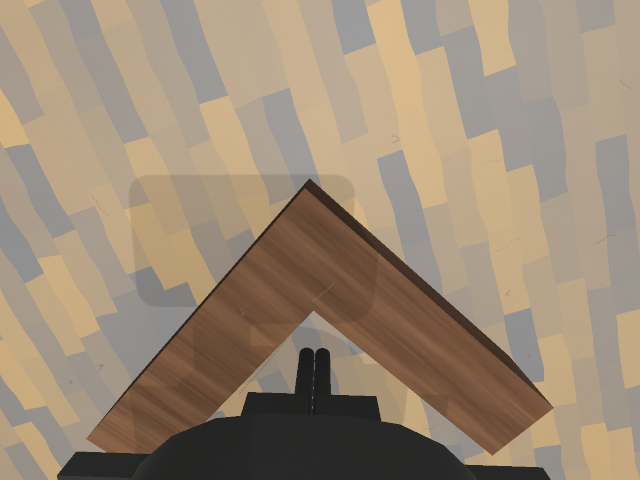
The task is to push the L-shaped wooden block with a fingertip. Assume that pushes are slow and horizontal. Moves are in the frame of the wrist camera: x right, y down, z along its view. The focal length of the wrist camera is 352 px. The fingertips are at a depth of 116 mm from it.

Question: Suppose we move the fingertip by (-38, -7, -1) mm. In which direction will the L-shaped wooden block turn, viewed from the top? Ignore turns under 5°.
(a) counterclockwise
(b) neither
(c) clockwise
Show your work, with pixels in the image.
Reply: The push goes from (314, 361) to (198, 341).
In the image, it goes mostly left.
The center of mass is at (310, 331). Projected to the push's height, it's at (310, 326).
The push's line passes below the center of mass.
Pushing left, below the center of mass, turns it clockwise.
Answer: c
